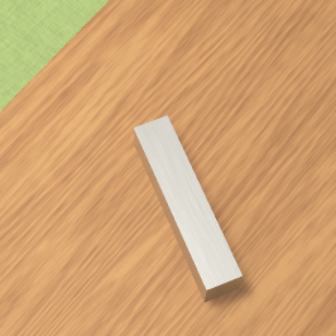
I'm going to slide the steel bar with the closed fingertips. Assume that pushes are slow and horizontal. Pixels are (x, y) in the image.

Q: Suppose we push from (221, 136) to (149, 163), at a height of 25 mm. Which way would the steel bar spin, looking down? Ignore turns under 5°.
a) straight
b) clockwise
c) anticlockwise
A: c
